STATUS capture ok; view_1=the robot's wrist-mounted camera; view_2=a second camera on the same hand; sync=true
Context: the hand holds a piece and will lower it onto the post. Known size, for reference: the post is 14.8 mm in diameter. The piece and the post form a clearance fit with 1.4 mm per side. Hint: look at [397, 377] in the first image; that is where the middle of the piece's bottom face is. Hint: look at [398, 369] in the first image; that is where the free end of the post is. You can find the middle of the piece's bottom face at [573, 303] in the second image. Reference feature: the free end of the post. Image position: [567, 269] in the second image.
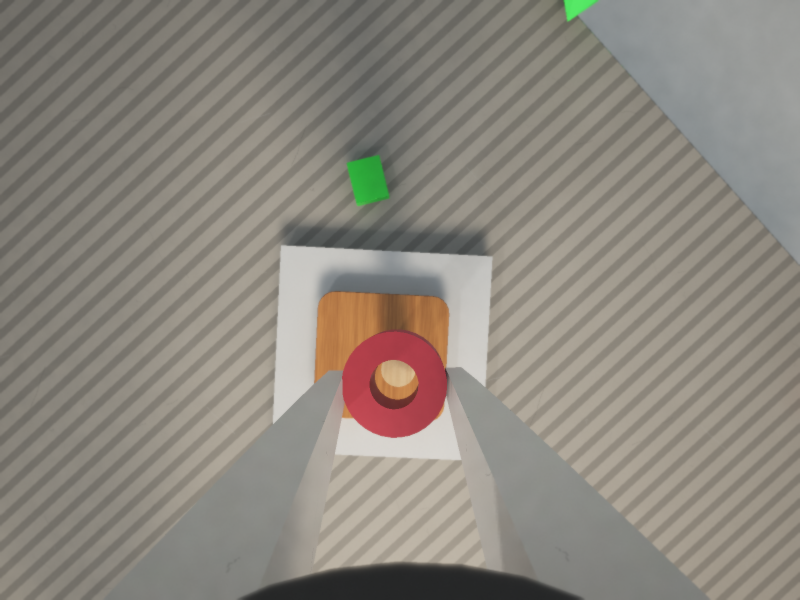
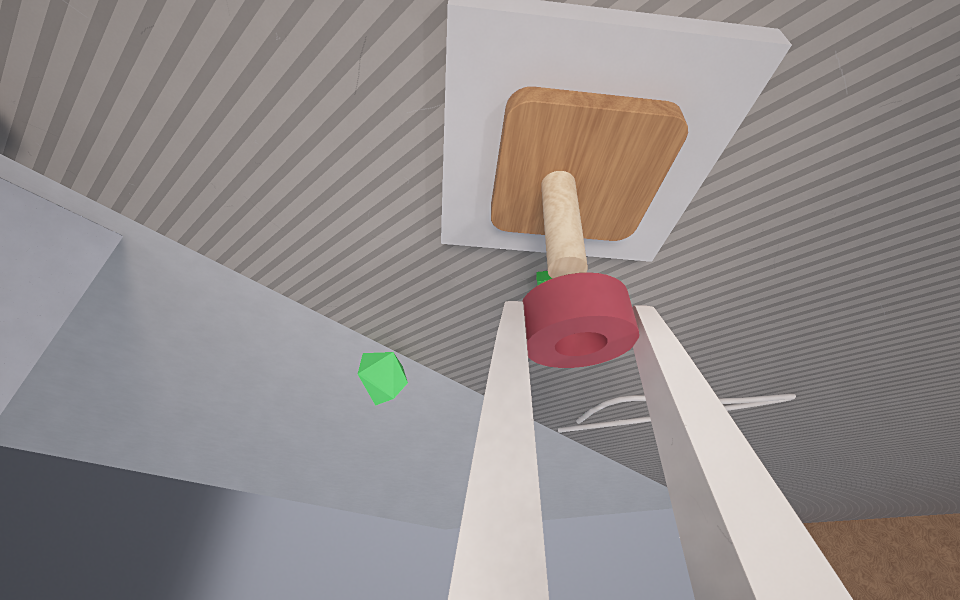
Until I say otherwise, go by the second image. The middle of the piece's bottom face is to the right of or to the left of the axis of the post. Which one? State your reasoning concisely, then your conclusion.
Leading end at [573, 303], post at [567, 269]
Gap along the axis ≈ 15.6 mm
Pushed straight on, it lands at [569, 269]
Its miss has a component of 1.7 px to the right
Scale that way ≈ 2.72 px/mm
Offset = 1.7 / 2.72 = 0.6 mm
Answer: Right

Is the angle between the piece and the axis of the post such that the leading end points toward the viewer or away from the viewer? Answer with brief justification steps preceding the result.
Leading end at [573, 303]
10 mm back along its center line: [577, 328]
If it were straight, that would be at [575, 327]
The difference has a component of 0.8 px away from the viewer
At about 1.51 px/mm, that's 0.8 / 1.51 = 0.5 mm
Its rear end leans asin(0.5 / 10) = 3° that way, so its leading end points toward the viewer
Answer: Toward

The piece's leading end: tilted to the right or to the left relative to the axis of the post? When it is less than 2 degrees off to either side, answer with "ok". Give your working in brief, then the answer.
Leading end at [573, 303]
10 mm back along its center line: [577, 328]
If it were straight, that would be at [575, 327]
The difference has a component of 1.9 px to the right
At about 2.99 px/mm, that's 1.9 / 2.99 = 0.6 mm
Its rear end leans asin(0.6 / 10) = 3° that way, so its leading end points to the left
Answer: Left
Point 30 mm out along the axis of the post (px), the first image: [399, 385]
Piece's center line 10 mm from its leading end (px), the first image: [395, 381]
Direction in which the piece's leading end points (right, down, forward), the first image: [0.06, 0.02, 1.00]
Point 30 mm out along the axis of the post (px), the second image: [575, 338]
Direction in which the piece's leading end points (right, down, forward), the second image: [-0.04, -0.84, 0.54]
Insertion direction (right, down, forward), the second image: [0.03, -0.82, 0.58]
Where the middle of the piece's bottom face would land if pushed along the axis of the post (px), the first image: [396, 369]

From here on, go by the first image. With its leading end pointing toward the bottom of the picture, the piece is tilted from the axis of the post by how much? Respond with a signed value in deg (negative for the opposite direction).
+2

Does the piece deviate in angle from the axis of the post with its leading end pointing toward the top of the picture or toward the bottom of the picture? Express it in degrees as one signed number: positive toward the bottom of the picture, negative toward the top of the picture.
+2
